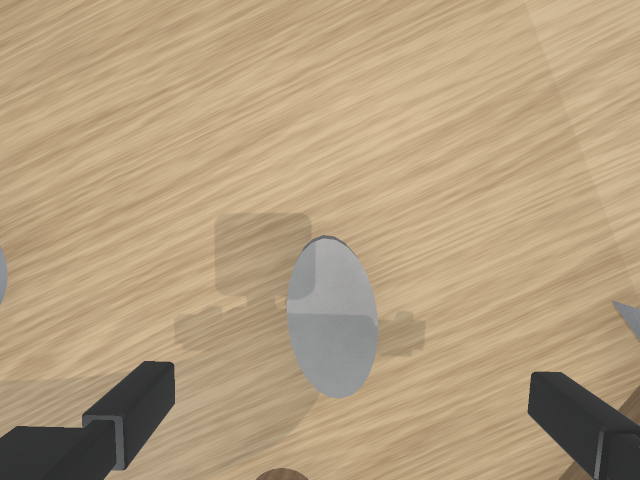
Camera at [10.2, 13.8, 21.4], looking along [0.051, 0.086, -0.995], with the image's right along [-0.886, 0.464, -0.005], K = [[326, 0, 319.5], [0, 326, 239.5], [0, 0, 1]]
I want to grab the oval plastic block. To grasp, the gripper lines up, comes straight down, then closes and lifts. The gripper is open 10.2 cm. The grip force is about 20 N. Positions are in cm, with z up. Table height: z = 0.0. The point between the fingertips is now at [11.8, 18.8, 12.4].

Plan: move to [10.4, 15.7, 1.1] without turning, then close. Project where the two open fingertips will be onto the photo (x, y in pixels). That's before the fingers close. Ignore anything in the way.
[251, 234] and [414, 238]

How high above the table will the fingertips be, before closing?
1.1 cm

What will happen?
A finger catches its edge, and pushes it aside.
